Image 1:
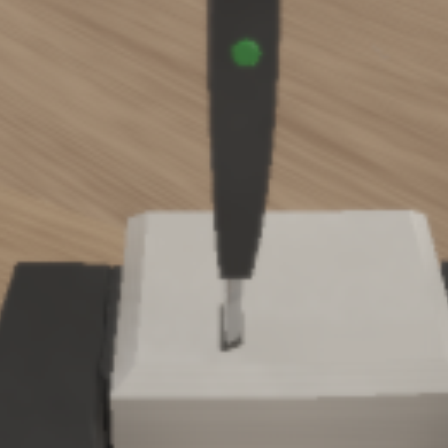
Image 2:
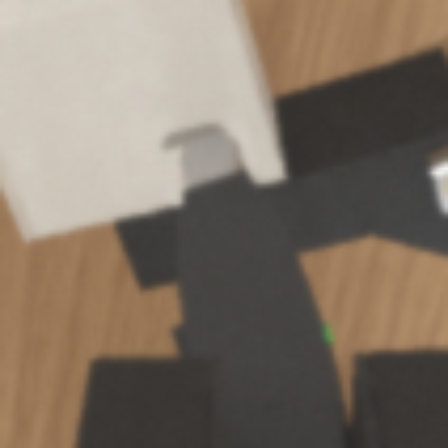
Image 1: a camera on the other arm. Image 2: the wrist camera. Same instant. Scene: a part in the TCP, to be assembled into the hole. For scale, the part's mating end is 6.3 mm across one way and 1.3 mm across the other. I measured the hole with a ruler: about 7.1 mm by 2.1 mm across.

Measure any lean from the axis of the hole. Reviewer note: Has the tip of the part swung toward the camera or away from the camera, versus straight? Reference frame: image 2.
The tip has swung 2° away from the camera.
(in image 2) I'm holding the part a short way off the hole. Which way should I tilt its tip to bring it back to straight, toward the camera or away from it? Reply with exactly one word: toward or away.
toward
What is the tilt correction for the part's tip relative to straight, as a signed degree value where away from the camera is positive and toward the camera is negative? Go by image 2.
-2°
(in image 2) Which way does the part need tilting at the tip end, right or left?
Right
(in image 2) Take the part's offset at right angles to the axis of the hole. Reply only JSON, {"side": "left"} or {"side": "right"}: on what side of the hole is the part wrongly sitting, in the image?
{"side": "right"}
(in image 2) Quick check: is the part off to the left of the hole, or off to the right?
It's off to the right.
